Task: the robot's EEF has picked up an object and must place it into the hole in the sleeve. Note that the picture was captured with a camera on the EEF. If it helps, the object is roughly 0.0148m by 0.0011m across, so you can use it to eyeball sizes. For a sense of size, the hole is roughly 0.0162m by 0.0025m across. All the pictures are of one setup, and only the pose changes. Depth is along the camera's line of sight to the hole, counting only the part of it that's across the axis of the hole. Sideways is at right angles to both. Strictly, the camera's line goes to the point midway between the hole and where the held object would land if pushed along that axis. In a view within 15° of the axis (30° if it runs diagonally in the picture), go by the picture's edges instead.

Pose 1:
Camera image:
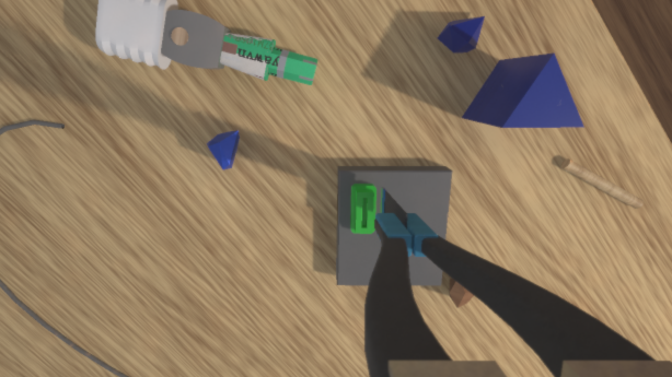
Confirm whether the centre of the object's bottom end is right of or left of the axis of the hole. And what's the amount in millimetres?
10 mm right
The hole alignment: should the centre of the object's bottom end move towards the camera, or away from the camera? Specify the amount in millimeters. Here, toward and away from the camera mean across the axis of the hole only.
3 mm away
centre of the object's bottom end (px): (381, 201)
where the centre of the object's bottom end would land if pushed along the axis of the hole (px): (381, 200)

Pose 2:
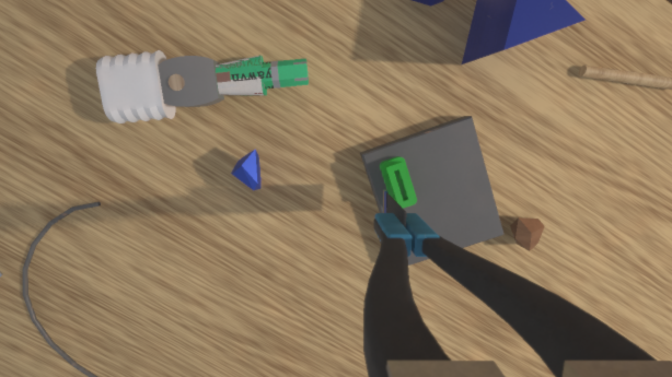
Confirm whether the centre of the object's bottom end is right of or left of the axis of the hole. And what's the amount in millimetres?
9 mm left
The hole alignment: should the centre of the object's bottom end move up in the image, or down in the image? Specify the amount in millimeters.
9 mm up
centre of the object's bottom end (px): (384, 204)
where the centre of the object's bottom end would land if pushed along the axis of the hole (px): (383, 203)

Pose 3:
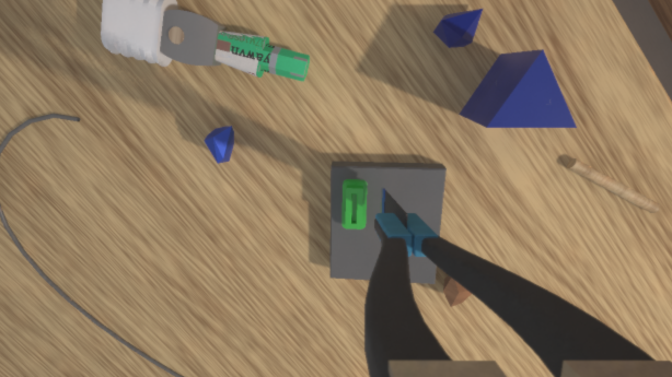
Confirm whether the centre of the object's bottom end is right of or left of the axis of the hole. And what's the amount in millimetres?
14 mm right
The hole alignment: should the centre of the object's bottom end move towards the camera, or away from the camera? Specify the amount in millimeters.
4 mm away
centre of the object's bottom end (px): (381, 201)
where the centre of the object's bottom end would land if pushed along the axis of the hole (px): (381, 200)

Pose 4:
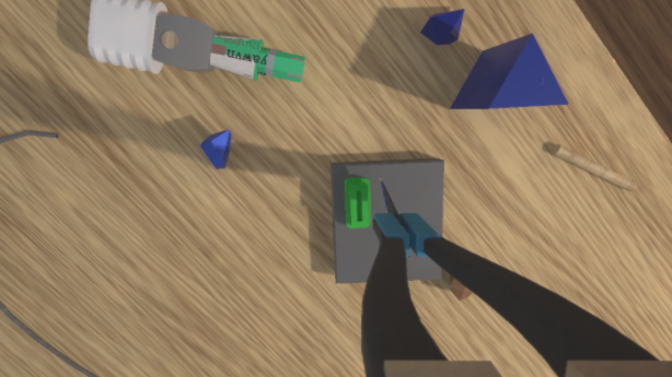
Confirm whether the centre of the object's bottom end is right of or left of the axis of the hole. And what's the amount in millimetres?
11 mm right
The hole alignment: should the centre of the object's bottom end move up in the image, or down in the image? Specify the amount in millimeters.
8 mm down
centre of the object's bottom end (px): (383, 191)
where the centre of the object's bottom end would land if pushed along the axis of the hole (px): (381, 190)

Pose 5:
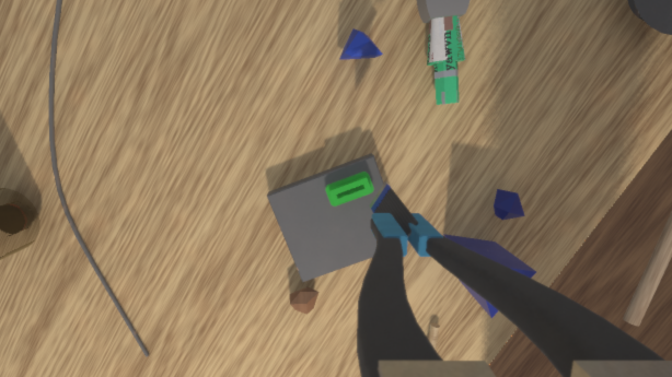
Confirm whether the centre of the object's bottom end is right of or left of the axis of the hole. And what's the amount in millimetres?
11 mm right
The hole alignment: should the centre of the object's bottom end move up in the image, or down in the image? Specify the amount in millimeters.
4 mm down
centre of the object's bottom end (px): (378, 194)
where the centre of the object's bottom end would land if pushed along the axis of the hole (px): (370, 184)

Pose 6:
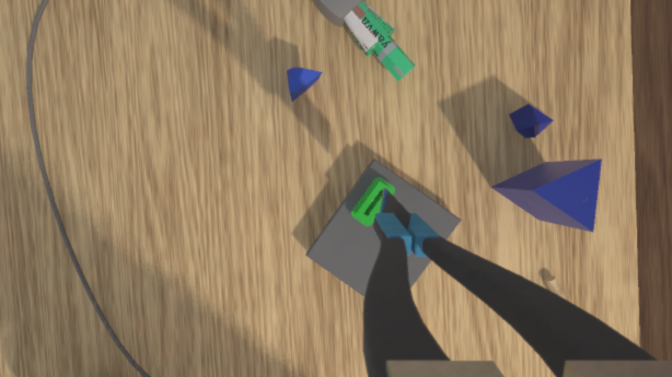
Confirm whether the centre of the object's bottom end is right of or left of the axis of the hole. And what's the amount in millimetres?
2 mm right
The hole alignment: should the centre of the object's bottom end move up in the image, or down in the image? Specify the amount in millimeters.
2 mm down
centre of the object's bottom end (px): (382, 201)
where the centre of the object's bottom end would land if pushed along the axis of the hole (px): (379, 199)

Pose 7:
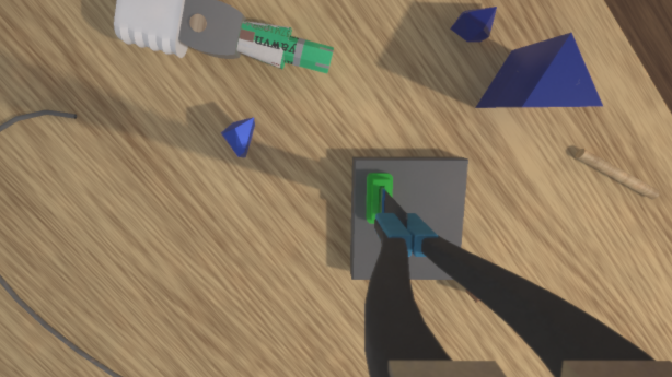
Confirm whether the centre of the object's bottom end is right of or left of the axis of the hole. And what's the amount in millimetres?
0 mm
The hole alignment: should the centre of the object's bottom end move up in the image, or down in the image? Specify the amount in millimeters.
0 mm
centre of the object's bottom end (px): (381, 201)
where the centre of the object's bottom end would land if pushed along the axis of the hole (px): (381, 201)

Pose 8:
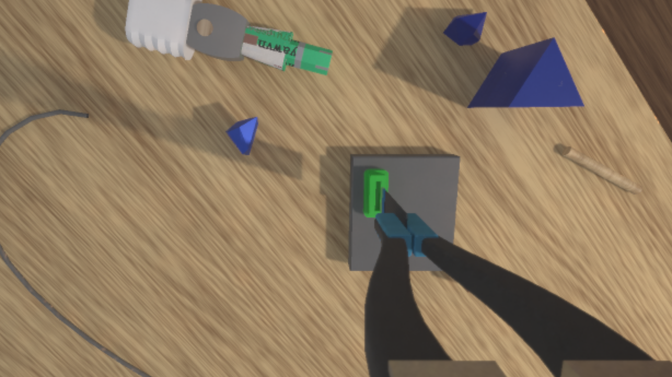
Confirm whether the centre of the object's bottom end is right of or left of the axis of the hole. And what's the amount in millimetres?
0 mm
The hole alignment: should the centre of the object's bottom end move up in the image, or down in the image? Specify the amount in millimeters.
0 mm
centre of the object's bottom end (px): (381, 201)
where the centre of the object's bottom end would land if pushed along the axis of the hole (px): (377, 196)
